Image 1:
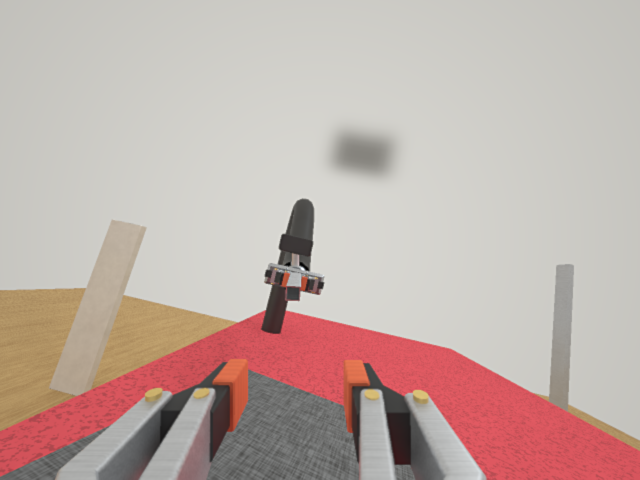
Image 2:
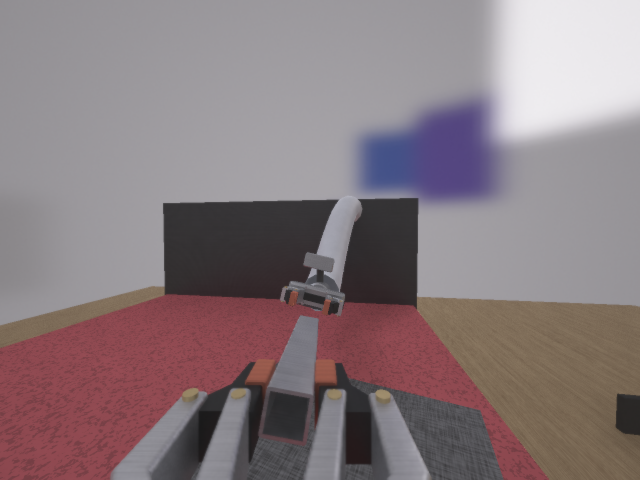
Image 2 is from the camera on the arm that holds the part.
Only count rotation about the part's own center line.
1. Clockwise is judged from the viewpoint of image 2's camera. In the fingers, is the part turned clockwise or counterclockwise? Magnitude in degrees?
Clockwise, 9.6°
